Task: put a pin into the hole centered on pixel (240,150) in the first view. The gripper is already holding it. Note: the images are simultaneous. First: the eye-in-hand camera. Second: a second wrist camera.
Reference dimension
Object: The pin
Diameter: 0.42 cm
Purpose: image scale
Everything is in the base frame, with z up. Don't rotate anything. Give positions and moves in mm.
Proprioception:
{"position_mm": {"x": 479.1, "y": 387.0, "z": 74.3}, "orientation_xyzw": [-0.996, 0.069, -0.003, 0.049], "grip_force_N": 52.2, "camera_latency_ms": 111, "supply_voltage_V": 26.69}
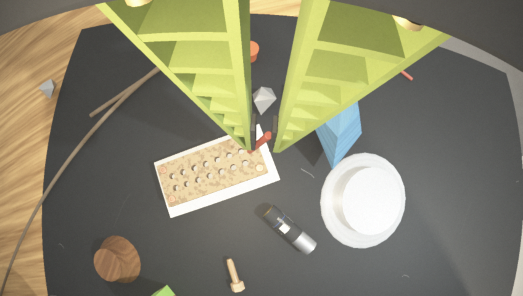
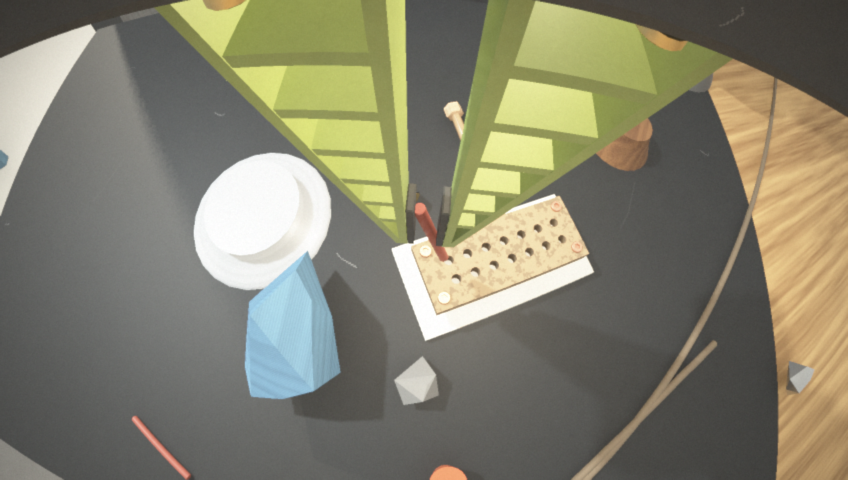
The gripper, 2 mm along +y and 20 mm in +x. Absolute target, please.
{"x": 499.1, "y": 389.0, "z": 74.3}
